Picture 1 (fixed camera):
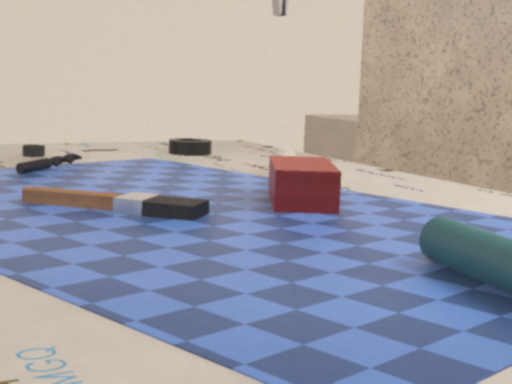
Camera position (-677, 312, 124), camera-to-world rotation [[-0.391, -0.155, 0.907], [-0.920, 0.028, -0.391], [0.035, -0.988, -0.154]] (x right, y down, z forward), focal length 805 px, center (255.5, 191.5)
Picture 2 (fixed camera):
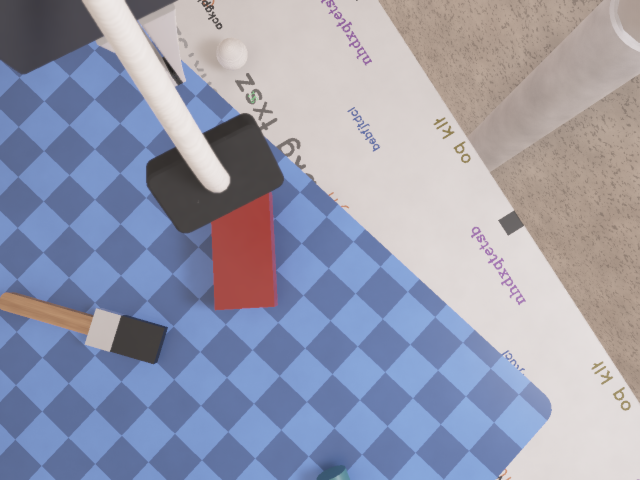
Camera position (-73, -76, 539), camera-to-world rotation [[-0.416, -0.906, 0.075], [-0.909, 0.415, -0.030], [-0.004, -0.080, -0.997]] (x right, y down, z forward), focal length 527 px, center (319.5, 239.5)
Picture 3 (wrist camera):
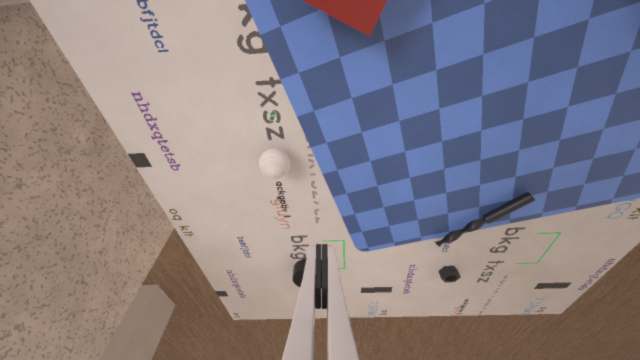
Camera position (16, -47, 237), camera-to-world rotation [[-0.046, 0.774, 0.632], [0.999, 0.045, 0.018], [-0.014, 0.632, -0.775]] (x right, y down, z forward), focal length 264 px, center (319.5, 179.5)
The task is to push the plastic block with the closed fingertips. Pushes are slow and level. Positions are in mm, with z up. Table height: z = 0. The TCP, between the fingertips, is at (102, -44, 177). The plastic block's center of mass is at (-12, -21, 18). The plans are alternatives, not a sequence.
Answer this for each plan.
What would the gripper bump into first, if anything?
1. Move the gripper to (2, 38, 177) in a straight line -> Nothing
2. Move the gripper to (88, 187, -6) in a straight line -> The table
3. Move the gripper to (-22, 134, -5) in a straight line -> The paintbrush
